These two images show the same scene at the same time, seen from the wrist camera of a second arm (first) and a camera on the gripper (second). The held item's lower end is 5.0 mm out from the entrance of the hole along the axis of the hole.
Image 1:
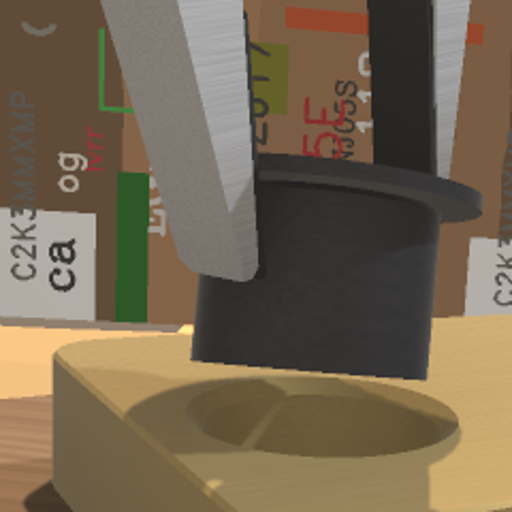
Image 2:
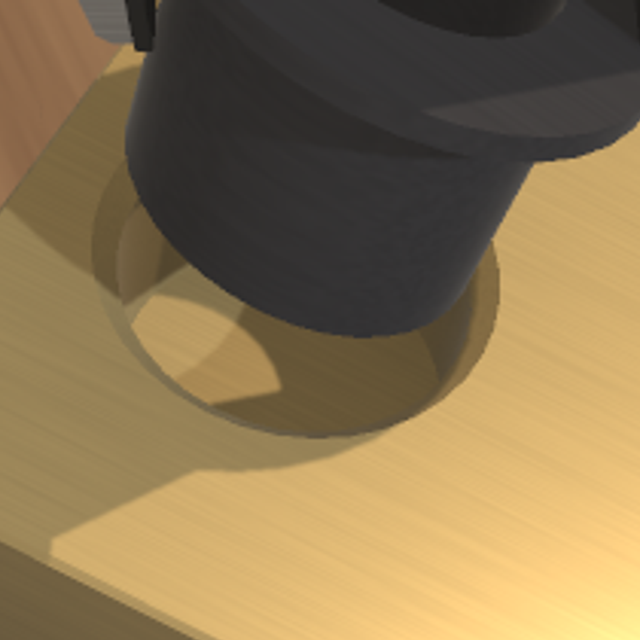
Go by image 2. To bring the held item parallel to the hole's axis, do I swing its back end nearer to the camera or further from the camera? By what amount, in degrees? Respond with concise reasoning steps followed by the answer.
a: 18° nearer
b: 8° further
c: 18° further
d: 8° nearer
Leading end at (306, 192)
10 mm back along its center line: (349, 85)
If it were straight, that would be at (320, 90)
The difference has a component of 15.2 px further from the camera
At about 10.58 px/mm, that's 15.2 / 10.58 = 1.4 mm
Its back end leans asin(1.4 / 10) = 8° that way, so its leading end points nearer to the camera
Final answer: d

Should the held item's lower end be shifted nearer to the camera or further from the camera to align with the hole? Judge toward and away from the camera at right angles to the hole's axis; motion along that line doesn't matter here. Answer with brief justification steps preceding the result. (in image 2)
Image 2: leading end at (306, 192), hole at (299, 261)
Image 1: leading end at (310, 370), hole at (324, 413)
Let g be the gap along the axis, d the offset away from image 2's camera, and s the offset to the right in image 2
s ≈ -0.3 mm
In image 2 it looks 5.1 mm out along the axis: 0.66 g + 0.76 d = 5.1
In image 1 it looks 5.2 mm out along the axis: 0.96 g + 0.2 d + 0.22 s = 5.2
Solving: g = 5.0 mm, d = 2.4 mm
Final answer: Nearer

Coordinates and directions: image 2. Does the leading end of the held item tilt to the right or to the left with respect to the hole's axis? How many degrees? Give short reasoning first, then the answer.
Leading end at (306, 192)
10 mm back along its center line: (349, 85)
If it were straight, that would be at (320, 90)
The difference has a component of 28.9 px to the right
At about 13.67 px/mm, that's 28.9 / 13.67 = 2.1 mm
Its back end leans asin(2.1 / 10) = 12° that way, so its leading end points to the left
Final answer: 12° left
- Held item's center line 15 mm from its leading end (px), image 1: (321, 251)
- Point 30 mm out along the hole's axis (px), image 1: (337, 172)
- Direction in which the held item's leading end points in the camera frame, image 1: [-0.08, 1.00, -0.04]
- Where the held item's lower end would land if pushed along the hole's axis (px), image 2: (299, 236)
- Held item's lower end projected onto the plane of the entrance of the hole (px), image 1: (308, 408)
